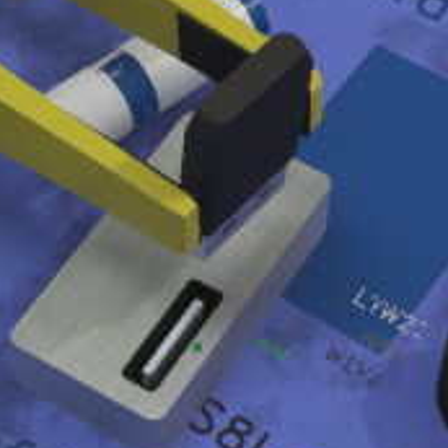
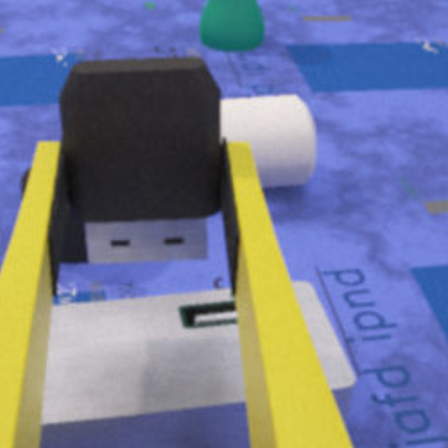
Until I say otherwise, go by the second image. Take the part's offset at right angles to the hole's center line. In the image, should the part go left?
No

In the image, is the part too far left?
Yes

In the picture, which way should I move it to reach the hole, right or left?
right

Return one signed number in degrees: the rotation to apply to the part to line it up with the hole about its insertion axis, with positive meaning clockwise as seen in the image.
-8

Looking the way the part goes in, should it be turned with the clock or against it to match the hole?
Against it

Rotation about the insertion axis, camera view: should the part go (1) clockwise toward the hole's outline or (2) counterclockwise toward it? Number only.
2

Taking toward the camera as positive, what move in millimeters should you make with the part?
-3.2 mm

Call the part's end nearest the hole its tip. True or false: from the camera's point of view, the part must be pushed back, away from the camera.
True

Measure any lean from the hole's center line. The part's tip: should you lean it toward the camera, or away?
away

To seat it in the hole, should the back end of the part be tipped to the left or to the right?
right
